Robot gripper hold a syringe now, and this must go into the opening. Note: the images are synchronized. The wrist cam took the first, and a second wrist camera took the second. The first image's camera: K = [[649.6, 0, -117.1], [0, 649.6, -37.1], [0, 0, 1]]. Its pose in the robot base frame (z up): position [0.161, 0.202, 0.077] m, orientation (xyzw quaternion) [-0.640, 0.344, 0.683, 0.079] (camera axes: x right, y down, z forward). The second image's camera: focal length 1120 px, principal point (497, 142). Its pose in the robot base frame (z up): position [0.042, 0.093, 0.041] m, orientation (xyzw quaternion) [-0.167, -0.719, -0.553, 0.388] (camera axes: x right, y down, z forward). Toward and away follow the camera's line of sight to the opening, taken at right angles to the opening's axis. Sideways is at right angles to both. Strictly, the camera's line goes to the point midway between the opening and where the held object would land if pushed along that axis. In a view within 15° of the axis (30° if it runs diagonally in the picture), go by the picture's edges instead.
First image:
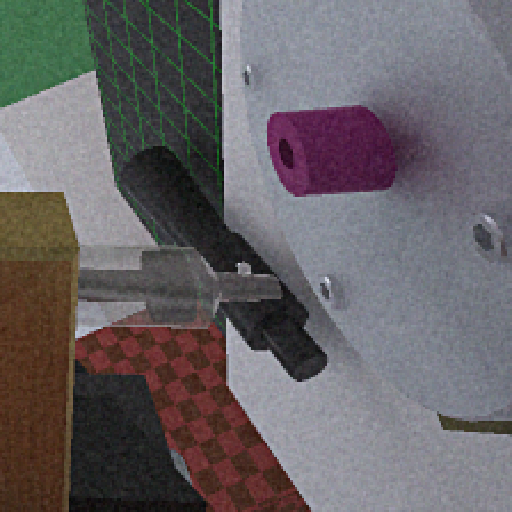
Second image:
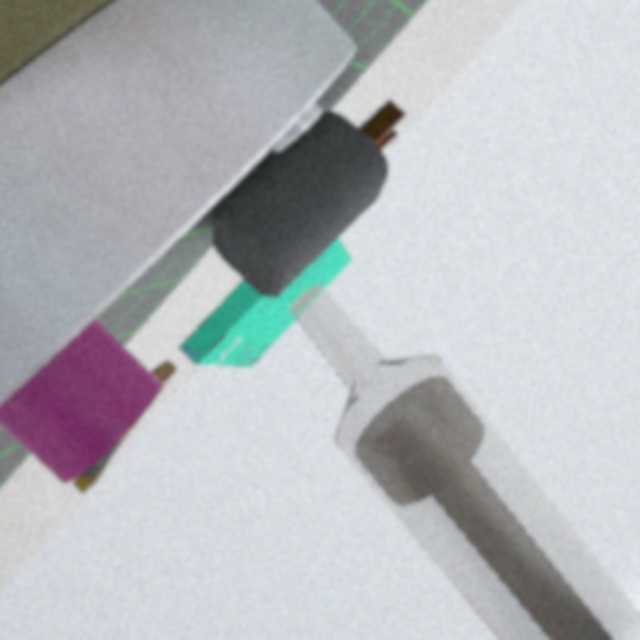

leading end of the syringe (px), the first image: (276, 287)
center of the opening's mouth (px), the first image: (286, 153)
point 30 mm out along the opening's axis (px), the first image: (101, 167)
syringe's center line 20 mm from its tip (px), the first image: (160, 285)
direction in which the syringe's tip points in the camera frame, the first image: [1.00, -0.03, -0.09]
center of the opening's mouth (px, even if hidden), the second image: (113, 431)
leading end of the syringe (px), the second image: (305, 297)
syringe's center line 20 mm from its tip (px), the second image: (426, 448)
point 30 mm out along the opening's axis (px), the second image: (309, 619)
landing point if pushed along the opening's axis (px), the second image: (297, 289)
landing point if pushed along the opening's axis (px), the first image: (283, 286)

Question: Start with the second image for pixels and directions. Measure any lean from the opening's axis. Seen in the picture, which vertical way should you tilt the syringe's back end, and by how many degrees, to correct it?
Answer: Up, 4°

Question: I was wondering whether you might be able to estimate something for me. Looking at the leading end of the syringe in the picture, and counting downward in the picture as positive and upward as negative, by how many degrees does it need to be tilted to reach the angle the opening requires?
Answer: +4°

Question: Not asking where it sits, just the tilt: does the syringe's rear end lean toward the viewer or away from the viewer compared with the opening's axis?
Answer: away

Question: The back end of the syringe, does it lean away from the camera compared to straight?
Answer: Yes

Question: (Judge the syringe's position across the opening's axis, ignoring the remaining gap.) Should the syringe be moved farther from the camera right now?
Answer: Yes

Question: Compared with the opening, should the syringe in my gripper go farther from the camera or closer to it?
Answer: It should go farther from the camera.

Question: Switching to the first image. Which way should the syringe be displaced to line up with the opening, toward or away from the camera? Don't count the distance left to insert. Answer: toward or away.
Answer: toward
